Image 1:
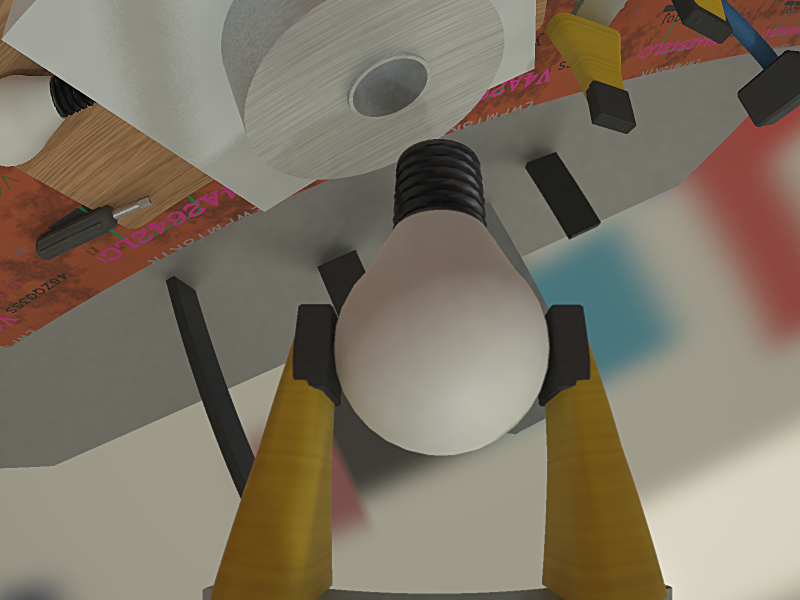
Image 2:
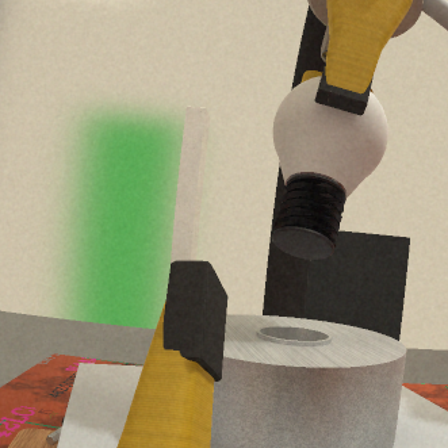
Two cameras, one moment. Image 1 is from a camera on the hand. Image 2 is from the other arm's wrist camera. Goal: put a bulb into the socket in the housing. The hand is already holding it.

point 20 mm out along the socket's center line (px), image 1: (416, 131)
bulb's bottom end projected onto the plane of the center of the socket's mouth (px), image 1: (391, 89)
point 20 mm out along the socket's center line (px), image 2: (298, 283)
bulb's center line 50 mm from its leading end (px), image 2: (327, 144)
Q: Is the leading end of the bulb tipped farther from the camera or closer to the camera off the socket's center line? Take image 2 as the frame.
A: closer
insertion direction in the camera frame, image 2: [-0.09, 0.99, 0.04]
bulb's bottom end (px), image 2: (302, 245)
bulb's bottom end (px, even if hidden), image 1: (438, 166)
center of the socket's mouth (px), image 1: (390, 89)
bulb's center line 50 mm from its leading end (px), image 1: (441, 321)
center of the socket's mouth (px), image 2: (294, 333)
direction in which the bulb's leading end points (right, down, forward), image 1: [0.02, -0.91, 0.42]
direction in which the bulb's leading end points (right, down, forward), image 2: [-0.21, 0.89, -0.41]
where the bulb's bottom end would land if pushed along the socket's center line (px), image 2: (294, 333)
